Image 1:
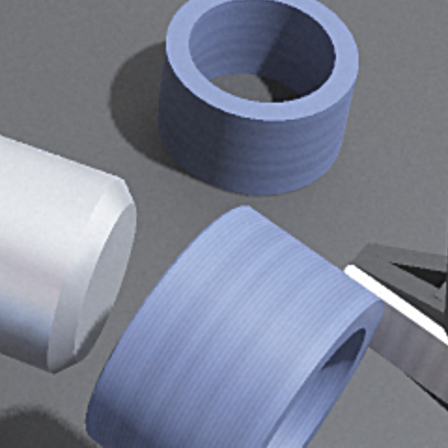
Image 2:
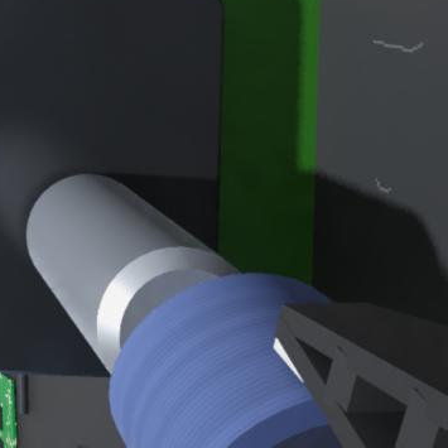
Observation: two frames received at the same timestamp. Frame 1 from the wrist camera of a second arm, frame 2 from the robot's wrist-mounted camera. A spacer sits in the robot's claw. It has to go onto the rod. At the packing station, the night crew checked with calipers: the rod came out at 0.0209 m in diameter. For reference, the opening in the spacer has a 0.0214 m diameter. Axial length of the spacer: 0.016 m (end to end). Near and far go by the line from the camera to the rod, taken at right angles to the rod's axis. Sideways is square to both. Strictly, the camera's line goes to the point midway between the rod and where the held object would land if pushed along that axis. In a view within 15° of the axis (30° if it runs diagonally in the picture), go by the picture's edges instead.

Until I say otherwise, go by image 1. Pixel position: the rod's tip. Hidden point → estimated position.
(106, 282)

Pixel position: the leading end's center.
(170, 320)

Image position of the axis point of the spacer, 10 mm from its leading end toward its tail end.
(251, 380)

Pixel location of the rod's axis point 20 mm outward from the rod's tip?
(292, 352)

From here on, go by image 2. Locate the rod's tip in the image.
(188, 337)

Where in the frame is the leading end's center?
(228, 375)

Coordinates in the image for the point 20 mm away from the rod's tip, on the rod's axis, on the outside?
(284, 435)

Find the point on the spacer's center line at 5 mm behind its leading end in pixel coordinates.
(255, 412)

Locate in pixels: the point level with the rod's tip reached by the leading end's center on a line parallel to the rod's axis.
(197, 343)

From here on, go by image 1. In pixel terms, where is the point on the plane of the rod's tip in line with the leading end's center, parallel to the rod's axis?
(102, 294)

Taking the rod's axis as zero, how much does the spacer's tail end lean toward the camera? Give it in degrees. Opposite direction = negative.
5

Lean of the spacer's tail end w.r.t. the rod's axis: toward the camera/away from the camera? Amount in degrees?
5° toward

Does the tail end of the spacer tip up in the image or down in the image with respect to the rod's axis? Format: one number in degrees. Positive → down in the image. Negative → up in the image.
16

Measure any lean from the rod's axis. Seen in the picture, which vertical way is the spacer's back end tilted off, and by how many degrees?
Down, 16°

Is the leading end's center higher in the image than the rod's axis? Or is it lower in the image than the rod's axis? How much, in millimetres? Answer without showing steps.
1.3 mm lower

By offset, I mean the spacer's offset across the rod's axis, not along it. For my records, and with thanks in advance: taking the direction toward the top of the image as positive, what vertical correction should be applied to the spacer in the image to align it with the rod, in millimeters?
+1.3 mm
